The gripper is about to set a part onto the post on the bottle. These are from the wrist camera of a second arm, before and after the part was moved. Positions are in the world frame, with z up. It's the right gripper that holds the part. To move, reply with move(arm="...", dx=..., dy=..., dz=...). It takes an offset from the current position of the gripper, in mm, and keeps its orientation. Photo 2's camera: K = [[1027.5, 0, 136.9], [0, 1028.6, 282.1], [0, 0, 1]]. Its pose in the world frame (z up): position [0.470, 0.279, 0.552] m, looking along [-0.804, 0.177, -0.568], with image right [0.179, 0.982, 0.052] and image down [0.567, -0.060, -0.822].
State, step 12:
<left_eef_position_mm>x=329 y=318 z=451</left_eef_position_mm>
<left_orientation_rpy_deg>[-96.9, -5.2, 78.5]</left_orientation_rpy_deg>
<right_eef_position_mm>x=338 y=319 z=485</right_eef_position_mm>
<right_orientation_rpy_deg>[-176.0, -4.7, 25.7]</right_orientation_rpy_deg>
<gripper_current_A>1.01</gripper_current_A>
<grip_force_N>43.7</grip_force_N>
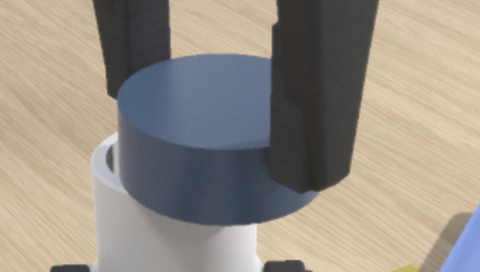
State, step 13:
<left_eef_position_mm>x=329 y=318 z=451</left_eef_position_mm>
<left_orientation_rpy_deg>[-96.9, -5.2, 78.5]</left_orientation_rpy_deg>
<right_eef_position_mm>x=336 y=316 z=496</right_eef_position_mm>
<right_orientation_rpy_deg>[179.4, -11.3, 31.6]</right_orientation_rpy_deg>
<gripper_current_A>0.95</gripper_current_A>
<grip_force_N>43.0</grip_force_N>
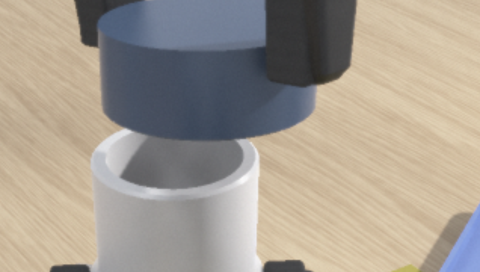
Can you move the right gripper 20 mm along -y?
move(arm="right", dx=0, dy=-20, dz=0)
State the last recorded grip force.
43.0 N
